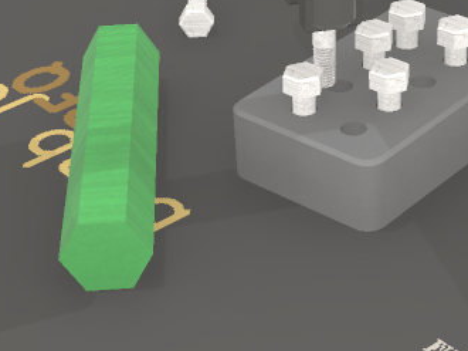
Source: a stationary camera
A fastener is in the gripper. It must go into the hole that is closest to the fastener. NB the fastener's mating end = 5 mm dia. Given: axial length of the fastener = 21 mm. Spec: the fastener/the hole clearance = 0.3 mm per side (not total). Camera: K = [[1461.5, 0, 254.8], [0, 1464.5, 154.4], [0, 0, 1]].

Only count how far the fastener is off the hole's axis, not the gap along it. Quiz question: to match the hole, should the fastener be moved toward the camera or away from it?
Toward it
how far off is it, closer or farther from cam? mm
farther, 1 mm
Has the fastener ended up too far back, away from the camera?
Yes
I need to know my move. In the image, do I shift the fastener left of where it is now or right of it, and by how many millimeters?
Right of it, 3 mm
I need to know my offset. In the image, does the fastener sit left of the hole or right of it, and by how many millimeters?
Left of it, 3 mm
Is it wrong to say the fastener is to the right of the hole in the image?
Yes
